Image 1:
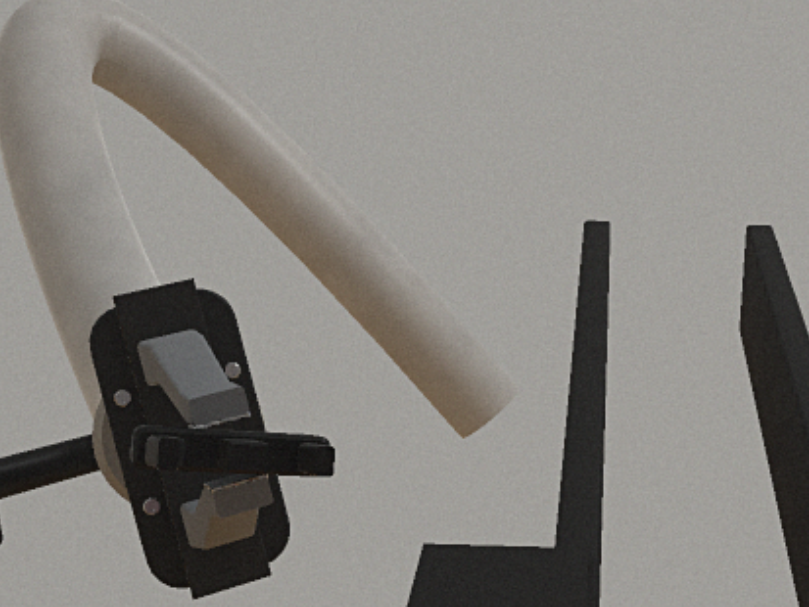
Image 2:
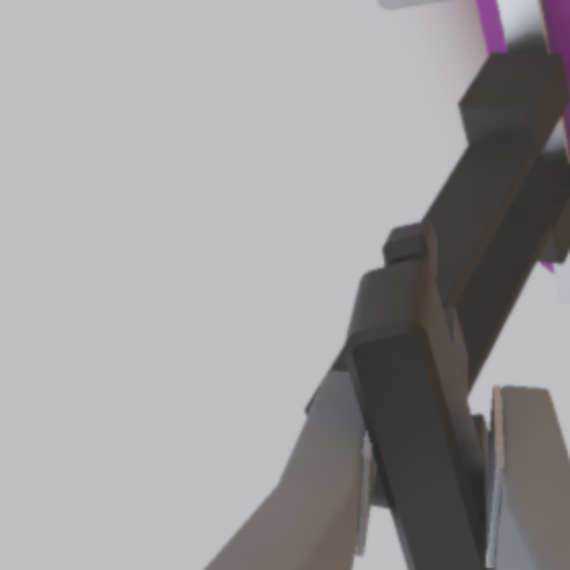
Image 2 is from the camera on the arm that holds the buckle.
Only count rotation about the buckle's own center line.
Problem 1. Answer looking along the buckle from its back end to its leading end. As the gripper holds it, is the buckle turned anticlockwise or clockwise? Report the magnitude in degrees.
anticlockwise, 19°
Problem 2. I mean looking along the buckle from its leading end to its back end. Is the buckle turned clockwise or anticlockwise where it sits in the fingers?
clockwise
